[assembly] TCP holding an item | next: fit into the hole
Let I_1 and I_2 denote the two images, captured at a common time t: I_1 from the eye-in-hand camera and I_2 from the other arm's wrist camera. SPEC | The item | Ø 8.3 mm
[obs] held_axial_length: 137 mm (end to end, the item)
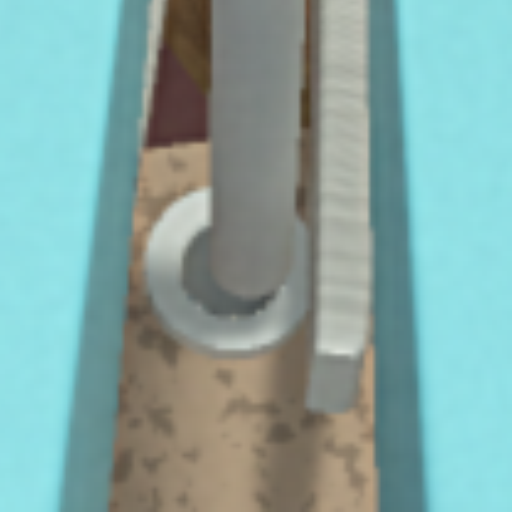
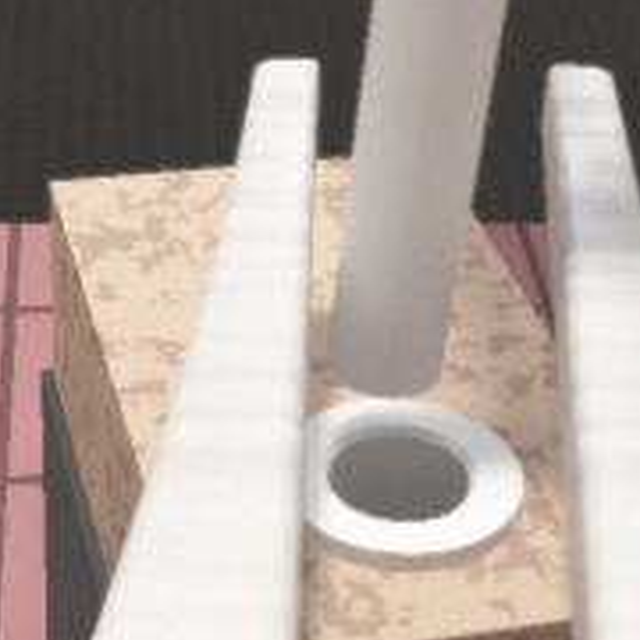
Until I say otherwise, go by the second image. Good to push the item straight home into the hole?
No. Tilt the item's upper end 3 degrees left, pivoting on its tip. Shift the item 2 mm right and 3 mm closer to the camera. Then guide it straight in.
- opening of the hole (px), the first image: (231, 264)
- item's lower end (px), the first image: (250, 257)
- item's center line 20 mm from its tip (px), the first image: (254, 127)
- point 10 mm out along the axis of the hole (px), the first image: (239, 203)
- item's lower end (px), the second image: (383, 364)
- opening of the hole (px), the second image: (399, 472)
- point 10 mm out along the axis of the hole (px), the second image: (410, 357)
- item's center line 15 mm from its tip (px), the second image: (411, 182)
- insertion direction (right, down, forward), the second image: [-0.06, 0.84, 0.54]
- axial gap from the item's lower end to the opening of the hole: 7 mm
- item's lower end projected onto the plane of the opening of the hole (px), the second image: (376, 442)
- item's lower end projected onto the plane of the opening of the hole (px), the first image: (245, 298)

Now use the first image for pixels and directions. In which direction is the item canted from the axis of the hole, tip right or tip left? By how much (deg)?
3 degrees right

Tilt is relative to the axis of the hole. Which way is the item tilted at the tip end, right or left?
Right
